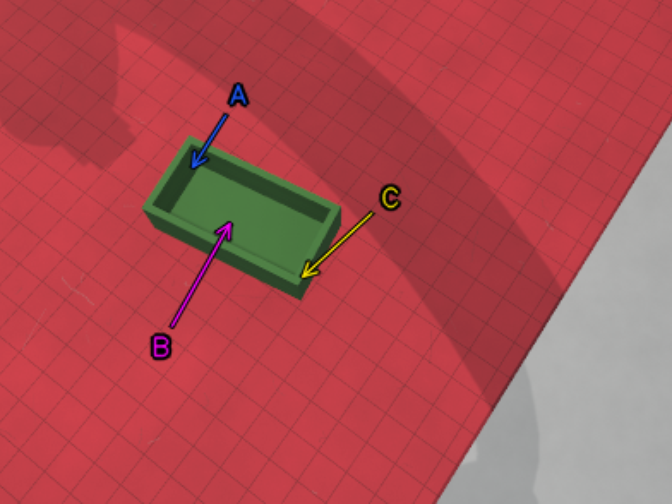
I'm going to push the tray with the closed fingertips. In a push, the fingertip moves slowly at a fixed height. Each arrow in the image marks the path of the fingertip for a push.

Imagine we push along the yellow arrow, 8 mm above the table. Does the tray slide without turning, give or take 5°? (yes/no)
no
